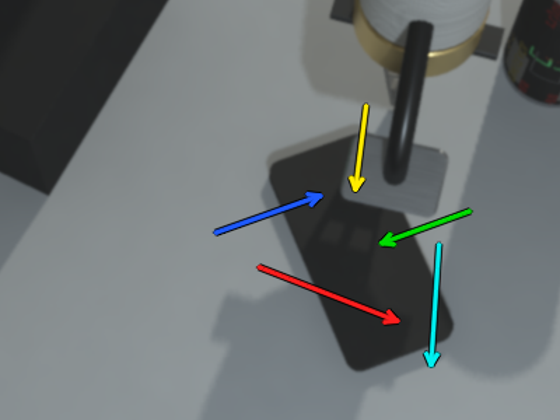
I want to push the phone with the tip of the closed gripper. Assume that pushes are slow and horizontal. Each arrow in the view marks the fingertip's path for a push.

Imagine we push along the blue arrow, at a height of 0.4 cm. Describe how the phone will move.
It slides, and turns clockwise by about 15° (seen from above).
